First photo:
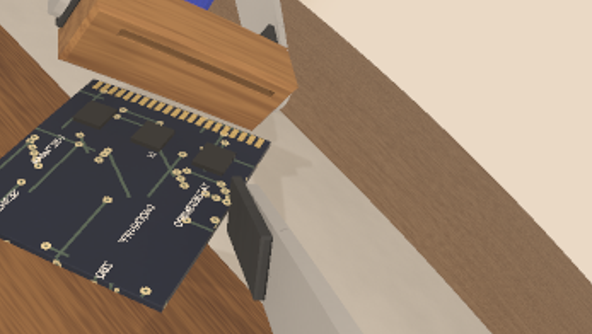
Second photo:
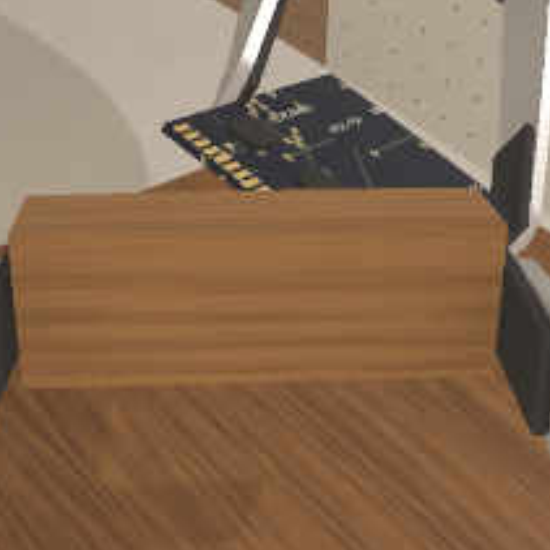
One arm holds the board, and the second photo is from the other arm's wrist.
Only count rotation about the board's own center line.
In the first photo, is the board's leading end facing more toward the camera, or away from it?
away
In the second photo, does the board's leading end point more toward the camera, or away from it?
toward
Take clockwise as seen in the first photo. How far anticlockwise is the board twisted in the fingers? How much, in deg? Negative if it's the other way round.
-3
